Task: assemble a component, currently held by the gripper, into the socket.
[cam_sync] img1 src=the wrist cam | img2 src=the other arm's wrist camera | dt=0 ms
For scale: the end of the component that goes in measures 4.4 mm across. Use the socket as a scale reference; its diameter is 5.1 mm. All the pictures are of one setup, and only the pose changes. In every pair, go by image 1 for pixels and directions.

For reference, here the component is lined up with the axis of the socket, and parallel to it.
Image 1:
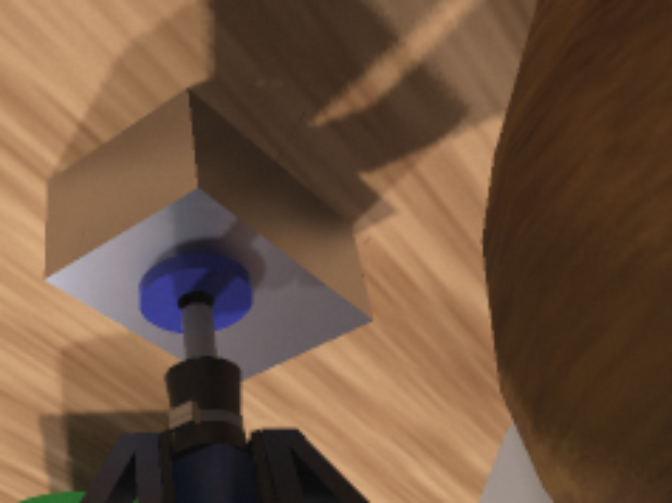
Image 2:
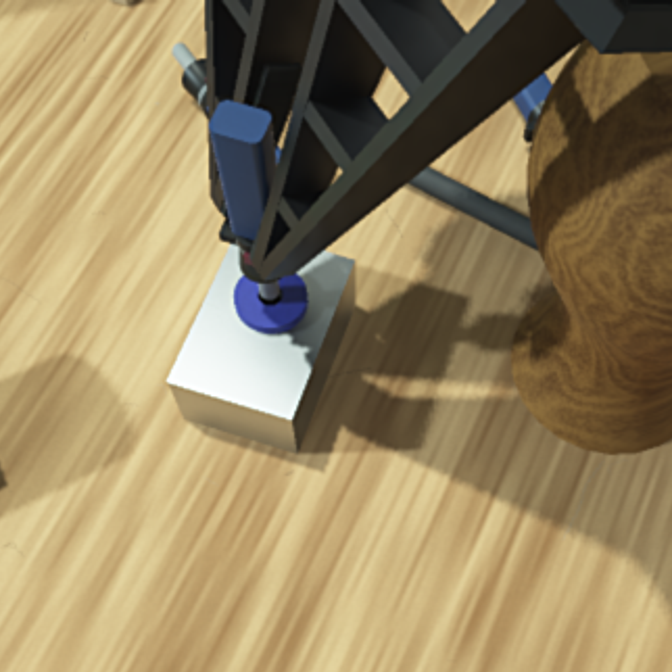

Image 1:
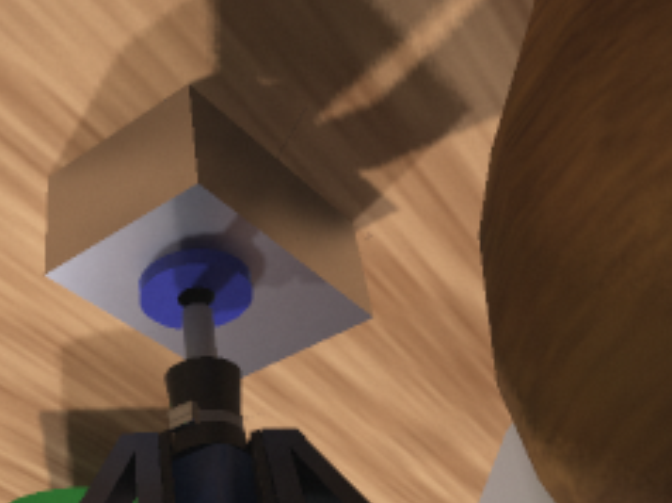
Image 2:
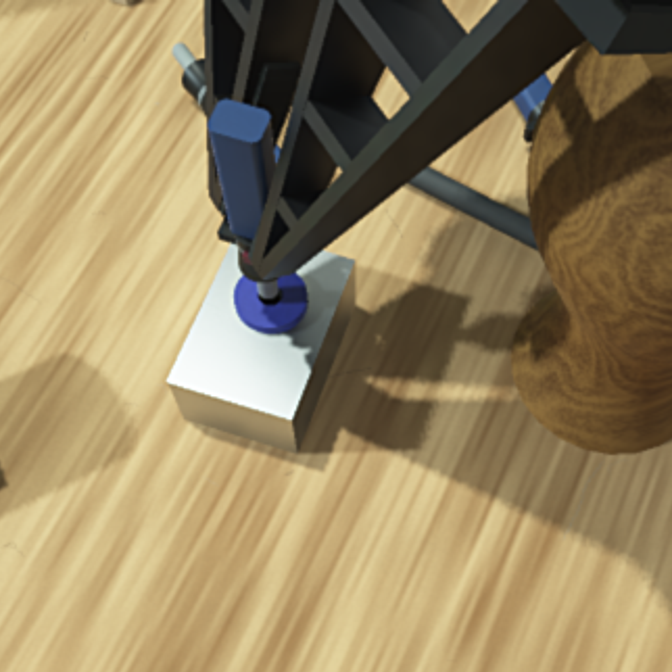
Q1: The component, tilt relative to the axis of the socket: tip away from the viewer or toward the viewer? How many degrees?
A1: 0°
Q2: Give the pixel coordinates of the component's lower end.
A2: [197, 311]
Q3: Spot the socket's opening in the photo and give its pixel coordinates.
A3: [196, 298]

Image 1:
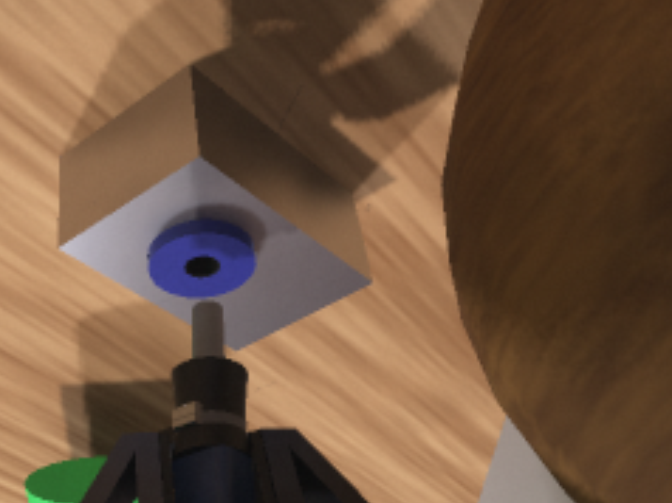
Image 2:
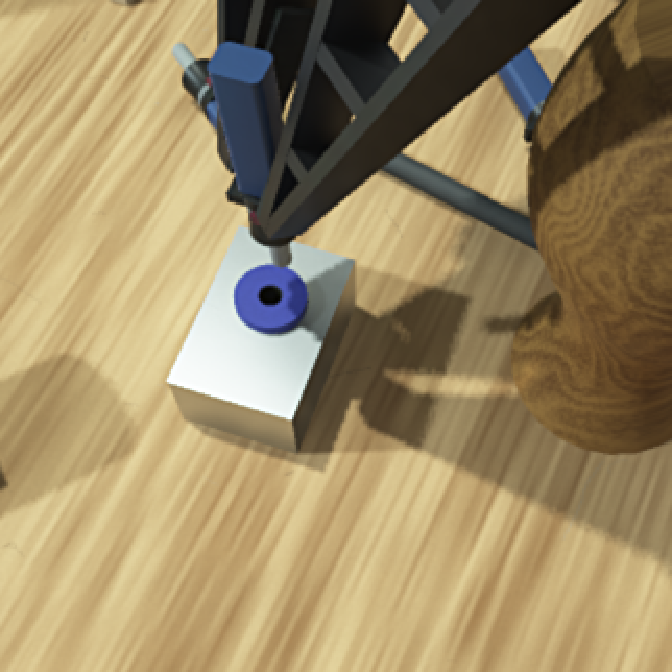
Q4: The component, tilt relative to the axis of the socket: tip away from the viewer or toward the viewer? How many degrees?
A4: Toward, 1°
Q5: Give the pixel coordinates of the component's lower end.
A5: [207, 309]
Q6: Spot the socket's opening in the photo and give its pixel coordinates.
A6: [202, 267]
